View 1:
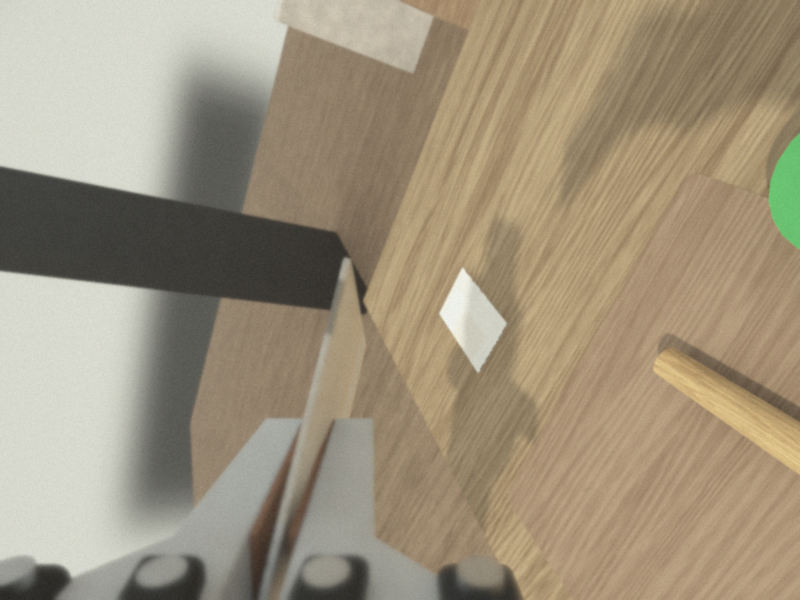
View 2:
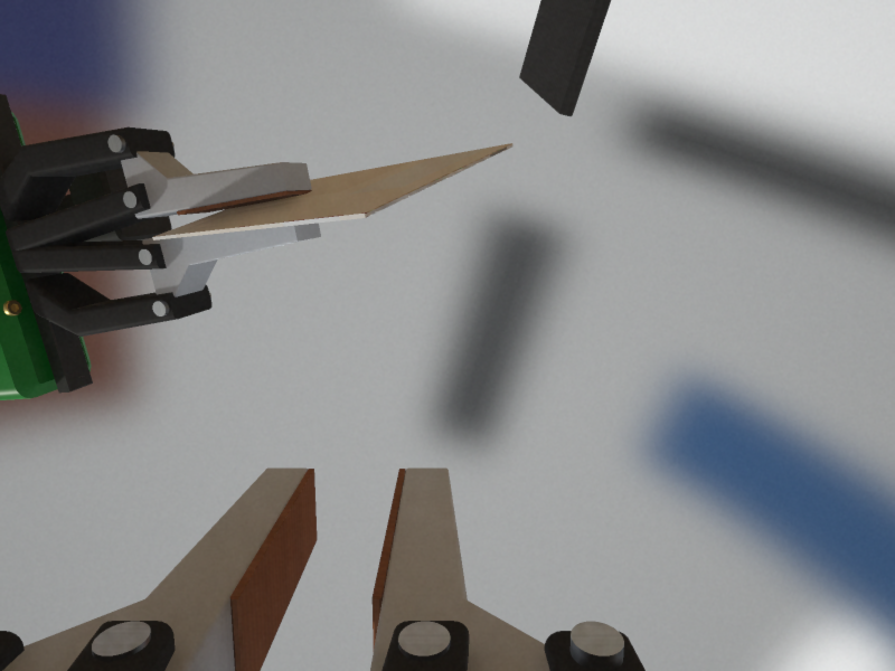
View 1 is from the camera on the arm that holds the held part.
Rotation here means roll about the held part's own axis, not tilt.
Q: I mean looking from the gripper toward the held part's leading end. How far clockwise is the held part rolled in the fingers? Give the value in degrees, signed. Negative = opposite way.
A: 12
